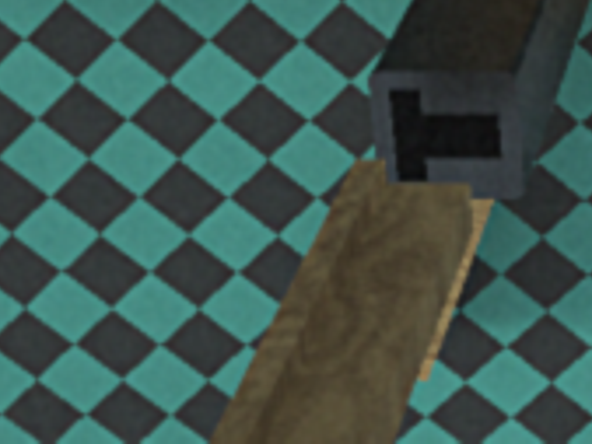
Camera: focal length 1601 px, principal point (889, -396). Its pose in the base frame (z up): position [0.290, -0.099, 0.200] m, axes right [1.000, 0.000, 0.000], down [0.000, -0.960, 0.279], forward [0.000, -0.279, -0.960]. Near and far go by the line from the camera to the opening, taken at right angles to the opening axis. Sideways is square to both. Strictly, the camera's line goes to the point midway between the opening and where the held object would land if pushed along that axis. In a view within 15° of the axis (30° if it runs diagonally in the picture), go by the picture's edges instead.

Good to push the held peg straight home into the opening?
Yes. It's lined up and straight, so push it straight in.
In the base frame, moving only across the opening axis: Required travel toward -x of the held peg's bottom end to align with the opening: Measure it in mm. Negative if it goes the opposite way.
0
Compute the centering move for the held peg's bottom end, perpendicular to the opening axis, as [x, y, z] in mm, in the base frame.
[0.0, 0.1, 0.0]
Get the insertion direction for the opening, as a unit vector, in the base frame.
[0.00, 0.00, -1.00]
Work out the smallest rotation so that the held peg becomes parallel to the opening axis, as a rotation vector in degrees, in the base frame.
[0, 0, 0]
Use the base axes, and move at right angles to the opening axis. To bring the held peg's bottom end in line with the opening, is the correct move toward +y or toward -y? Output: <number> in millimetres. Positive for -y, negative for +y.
0
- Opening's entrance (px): (446, 136)
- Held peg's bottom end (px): (417, 204)
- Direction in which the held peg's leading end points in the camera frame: [0.00, -0.29, 0.96]
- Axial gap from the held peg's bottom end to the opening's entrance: 10 mm
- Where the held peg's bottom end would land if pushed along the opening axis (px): (447, 137)
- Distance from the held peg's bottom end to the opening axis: 0 mm
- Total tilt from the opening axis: 0°
